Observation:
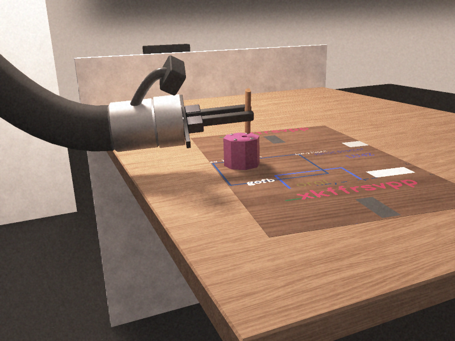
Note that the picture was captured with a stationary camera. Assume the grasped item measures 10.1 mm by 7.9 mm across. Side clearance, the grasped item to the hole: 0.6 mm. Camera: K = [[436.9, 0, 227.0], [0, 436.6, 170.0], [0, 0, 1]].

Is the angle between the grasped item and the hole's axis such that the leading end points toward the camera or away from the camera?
away
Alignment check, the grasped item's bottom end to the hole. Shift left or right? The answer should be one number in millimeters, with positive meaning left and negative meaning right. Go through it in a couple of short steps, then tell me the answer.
Leading end at (248, 131), hole at (245, 136)
Gap along the axis ≈ 7.1 mm
Pushed straight in, it lands at (248, 136)
Its miss has a component of 3.0 px right
Scale that way ≈ 0.65 px/mm
Offset = 3.0 / 0.65 = 4.6 mm
Answer: 4.6
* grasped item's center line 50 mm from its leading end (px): (248, 104)
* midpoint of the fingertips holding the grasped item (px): (252, 112)
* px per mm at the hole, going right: 0.6
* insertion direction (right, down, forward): [0.03, 0.95, 0.32]
